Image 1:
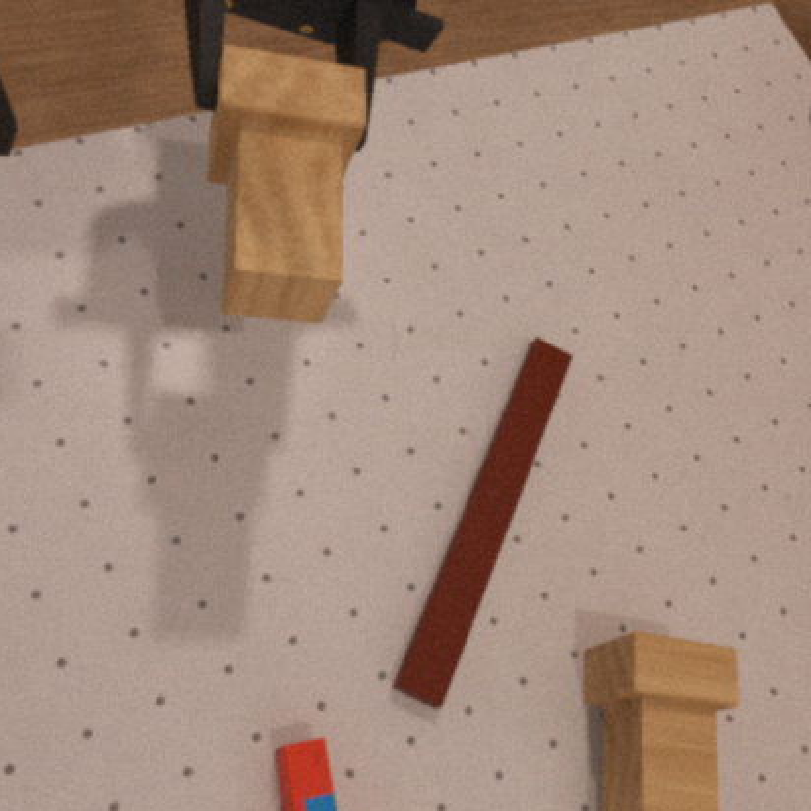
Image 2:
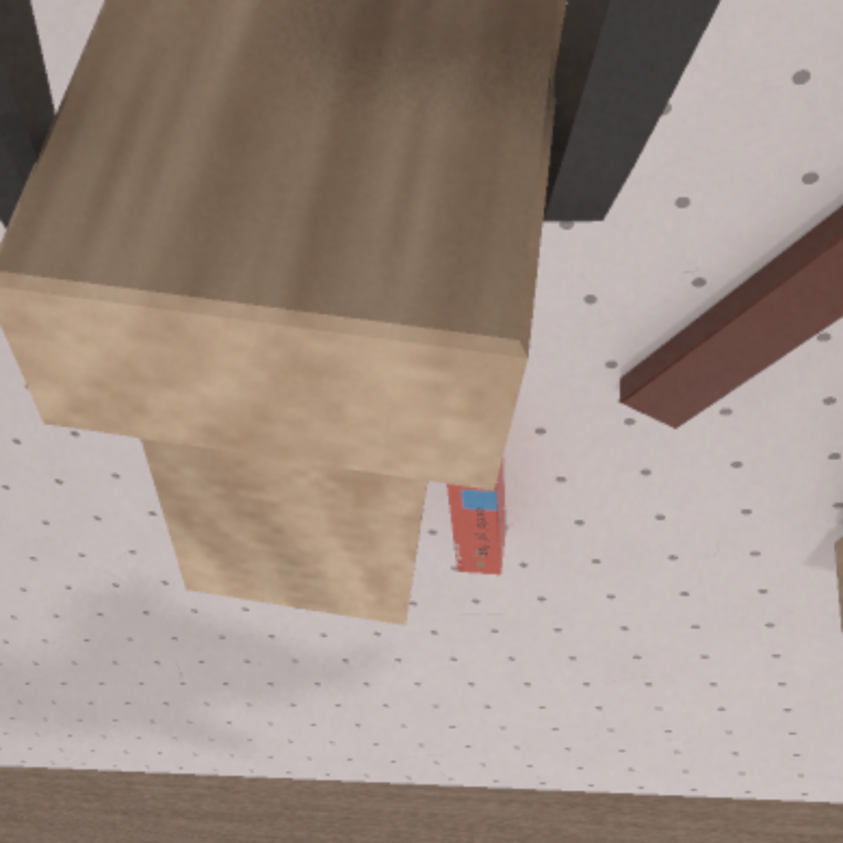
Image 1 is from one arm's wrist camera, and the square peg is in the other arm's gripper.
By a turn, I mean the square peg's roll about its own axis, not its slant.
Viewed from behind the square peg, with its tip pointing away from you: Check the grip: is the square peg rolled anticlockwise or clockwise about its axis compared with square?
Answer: Clockwise
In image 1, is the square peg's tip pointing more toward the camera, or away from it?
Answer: Toward
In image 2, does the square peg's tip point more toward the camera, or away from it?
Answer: Away
